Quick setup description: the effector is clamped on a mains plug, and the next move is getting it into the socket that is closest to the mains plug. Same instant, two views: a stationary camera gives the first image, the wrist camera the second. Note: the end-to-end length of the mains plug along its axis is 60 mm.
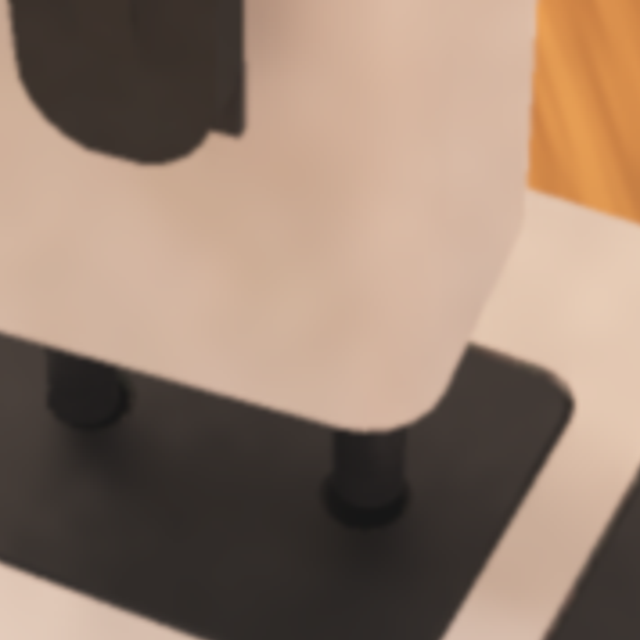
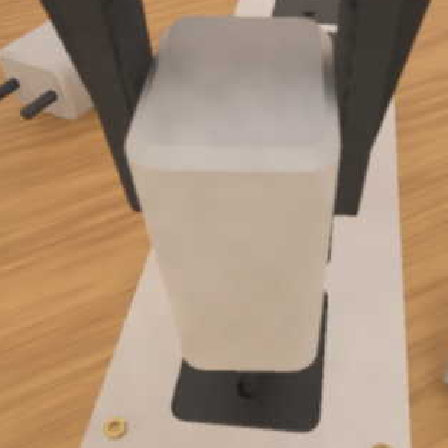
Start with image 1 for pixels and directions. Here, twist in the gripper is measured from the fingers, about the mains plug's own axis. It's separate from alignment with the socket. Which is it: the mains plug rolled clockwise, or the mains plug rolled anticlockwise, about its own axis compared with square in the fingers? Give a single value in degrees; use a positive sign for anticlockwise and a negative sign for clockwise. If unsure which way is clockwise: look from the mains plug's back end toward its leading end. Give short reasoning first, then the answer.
Across its leading end, its midline runs from [53, 396] to [400, 495]
Square in the fingers, that would run from [53, 396] to [400, 495]
So it's rolled about 0°
=> 0

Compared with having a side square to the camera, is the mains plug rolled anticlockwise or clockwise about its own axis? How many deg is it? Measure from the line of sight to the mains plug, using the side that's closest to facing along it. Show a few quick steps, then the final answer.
Across its leading end, its midline runs from [53, 396] to [400, 495]
Square to the camera, that would run from [38, 447] to [411, 443]
So it's rolled about 22° clockwise
=> clockwise, 22°

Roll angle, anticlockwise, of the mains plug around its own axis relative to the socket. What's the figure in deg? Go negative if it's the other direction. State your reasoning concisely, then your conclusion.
Across its leading end, its midline runs from [53, 396] to [400, 495]
Matched to the socket, that would run from [59, 386] to [394, 506]
So it's rolled about 5° anticlockwise
=> 5

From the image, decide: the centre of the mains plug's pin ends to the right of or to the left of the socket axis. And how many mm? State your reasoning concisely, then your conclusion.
Leading end at [224, 445], socket at [226, 445]
Gap along the axis ≈ 0.2 mm
Pushed straight in, it lands at [224, 447]
Its miss has a component of 2.1 px to the left
Scale that way ≈ 16.07 px/mm
Offset = 2.1 / 16.07 = 0.1 mm
=> left, 0.1 mm
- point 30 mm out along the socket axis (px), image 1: [221, 90]
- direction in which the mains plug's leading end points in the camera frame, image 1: [0.05, 0.73, 0.68]
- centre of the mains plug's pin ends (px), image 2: [256, 346]
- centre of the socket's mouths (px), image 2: [255, 346]
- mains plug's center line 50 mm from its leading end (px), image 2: [244, 144]
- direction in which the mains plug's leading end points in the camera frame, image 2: [-0.02, 0.60, 0.80]
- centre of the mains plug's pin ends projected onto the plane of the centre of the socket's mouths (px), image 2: [256, 347]
